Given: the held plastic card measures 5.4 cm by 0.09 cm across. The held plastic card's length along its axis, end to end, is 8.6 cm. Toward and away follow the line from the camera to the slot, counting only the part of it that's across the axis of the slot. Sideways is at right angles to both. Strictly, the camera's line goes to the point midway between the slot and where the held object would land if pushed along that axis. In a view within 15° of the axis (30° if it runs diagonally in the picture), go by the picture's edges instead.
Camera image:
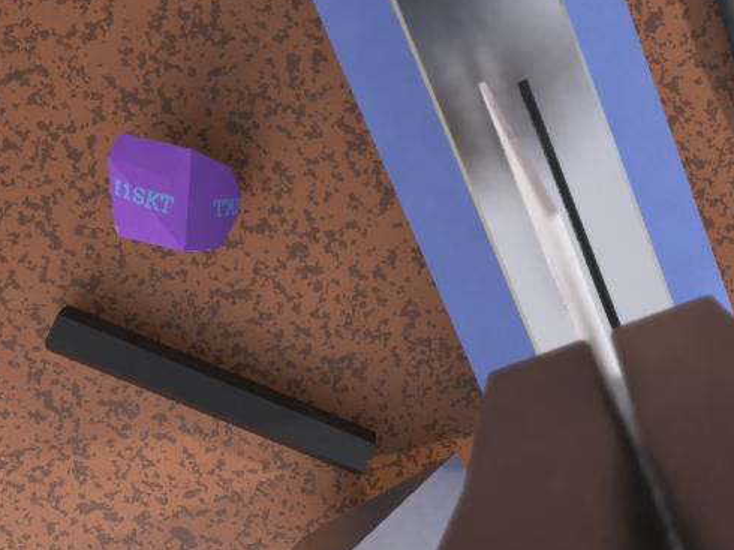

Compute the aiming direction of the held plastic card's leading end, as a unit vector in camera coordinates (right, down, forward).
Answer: [-0.05, -0.28, 0.96]
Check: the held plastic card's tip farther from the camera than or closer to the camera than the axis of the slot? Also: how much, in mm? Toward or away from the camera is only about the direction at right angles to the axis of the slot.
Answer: closer, 6.3 mm
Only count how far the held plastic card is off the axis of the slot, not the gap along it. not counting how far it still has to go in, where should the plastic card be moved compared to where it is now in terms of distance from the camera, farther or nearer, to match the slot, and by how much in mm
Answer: farther, 6.3 mm
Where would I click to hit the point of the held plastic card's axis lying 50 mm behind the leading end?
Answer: [597, 363]
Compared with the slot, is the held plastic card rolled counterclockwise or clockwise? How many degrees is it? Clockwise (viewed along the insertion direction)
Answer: clockwise, 0.5 degrees
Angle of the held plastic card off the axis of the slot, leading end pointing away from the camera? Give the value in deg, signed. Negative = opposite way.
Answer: 0.0
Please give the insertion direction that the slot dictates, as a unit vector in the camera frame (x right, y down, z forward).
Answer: [-0.05, -0.28, 0.96]
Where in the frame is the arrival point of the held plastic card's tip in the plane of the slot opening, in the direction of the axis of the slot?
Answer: [530, 213]
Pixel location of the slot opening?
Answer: [578, 227]
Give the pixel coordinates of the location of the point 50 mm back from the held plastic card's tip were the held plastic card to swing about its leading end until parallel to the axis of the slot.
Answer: [597, 363]
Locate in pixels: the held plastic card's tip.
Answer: [544, 246]
